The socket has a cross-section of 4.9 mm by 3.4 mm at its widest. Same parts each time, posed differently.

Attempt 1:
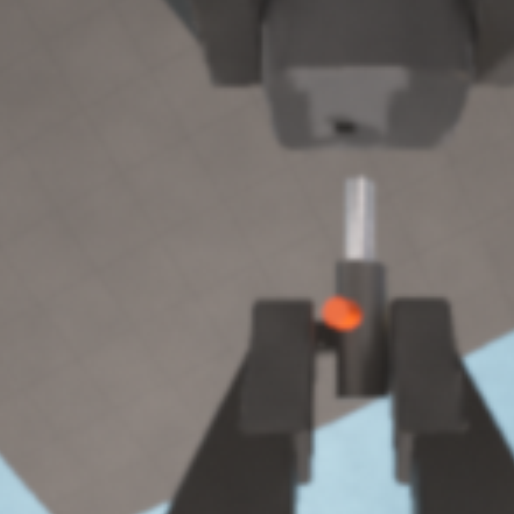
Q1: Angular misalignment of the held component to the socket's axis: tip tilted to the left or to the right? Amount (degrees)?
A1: 0°
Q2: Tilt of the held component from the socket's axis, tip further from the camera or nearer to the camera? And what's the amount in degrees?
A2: 0°
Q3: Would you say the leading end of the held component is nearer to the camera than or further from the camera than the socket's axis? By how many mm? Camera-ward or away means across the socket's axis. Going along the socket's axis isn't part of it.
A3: further, 1.0 mm
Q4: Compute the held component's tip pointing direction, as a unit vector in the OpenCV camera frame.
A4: [-0.01, -1.00, 0.09]

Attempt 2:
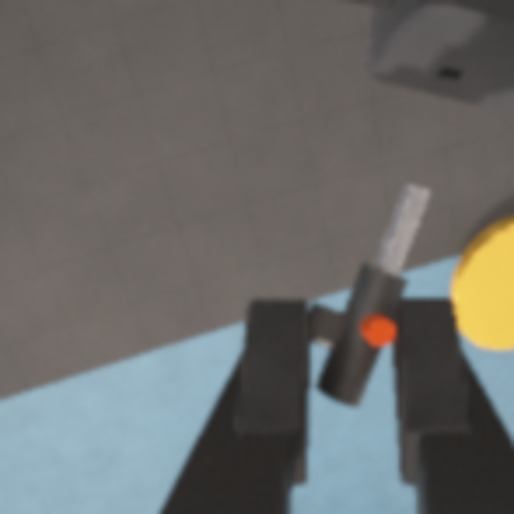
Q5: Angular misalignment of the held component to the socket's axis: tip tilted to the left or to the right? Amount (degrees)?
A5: right, 13°
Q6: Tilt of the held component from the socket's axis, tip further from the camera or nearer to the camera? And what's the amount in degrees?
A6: nearer, 7°
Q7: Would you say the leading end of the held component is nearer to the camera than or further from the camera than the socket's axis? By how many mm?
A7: further, 2.7 mm
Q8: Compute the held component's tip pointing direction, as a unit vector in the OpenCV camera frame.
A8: [0.36, -0.93, -0.13]
